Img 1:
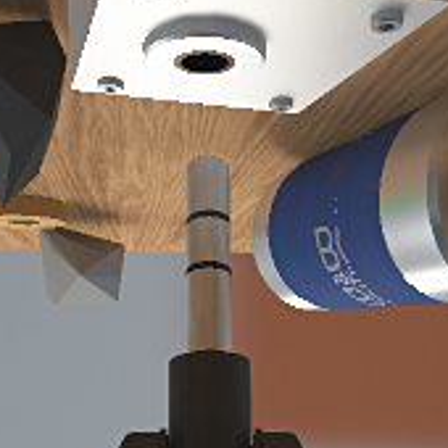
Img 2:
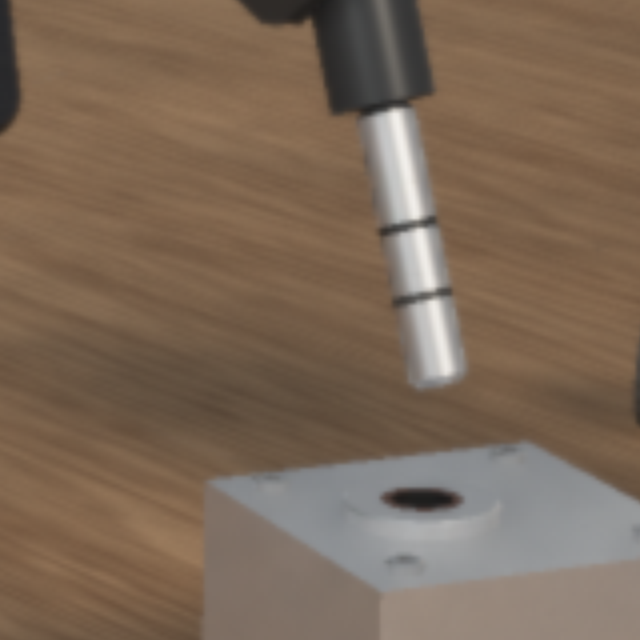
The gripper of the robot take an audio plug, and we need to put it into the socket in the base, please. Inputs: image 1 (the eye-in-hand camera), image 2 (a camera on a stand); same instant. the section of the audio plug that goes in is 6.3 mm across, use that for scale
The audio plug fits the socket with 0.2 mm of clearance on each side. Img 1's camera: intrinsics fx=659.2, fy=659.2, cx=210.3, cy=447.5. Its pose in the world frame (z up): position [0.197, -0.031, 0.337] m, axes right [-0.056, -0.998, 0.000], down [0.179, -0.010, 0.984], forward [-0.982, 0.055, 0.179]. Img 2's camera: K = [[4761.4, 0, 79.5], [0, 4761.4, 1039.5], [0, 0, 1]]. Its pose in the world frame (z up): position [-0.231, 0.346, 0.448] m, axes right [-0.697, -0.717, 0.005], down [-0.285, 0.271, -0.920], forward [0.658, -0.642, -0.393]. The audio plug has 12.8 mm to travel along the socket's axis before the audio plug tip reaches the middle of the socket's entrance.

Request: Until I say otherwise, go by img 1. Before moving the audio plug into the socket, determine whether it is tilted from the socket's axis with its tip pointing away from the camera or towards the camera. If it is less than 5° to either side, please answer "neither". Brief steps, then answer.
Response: If it were straight, the audio plug would be seen about 77° from end-on
It's seen about 57° from end-on
Its back end leans 77 - 57 = 20° towards the camera, so its tip points away from the camera
So: away
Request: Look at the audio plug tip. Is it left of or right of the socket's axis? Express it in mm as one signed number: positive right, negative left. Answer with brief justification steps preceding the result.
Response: Tip at (207, 163), socket at (204, 62)
Gap along the axis ≈ 12.8 mm
Pushed straight in, it lands at (207, 67)
Its miss has a component of 3.2 px right
Scale that way ≈ 7.12 px/mm
Offset = 3.2 / 7.12 = 0.4 mm
So: +0.4
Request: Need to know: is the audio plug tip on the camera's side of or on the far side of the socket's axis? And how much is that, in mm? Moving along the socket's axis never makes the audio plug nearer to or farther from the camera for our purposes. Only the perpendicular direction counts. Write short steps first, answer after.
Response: Img 1: tip at (207, 163), socket at (204, 62)
Img 2: tip at (440, 385), socket at (421, 499)
Let g be the gap along the axis, d the offset away from img 1's camera, and s the offset to the right in img 1
s ≈ 0.4 mm
In img 1 it looks 12.6 mm out along the axis: 0.94 g + 0.34 d = 12.6
In img 2 it looks 1.5 mm across the axis (right is positive): 0.71 d + 0.71 s = 1.5
Solving: g = 12.8 mm, d = 1.7 mm
So: far side, 1.7 mm
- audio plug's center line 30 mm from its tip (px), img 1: (209, 363)
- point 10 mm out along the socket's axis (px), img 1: (204, 139)
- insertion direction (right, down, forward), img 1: [0.00, -0.98, -0.18]
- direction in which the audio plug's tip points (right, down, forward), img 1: [-0.01, -0.99, 0.16]
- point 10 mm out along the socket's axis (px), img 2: (425, 408)
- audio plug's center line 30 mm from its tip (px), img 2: (383, 104)
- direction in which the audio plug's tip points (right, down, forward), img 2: [0.21, 0.97, 0.13]
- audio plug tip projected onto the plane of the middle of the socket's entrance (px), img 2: (435, 502)
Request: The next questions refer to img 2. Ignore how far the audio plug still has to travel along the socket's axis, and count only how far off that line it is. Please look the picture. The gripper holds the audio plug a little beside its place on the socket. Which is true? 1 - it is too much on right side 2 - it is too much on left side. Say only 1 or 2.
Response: 1
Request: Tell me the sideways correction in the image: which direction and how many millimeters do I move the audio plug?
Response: Left, 1.5 mm
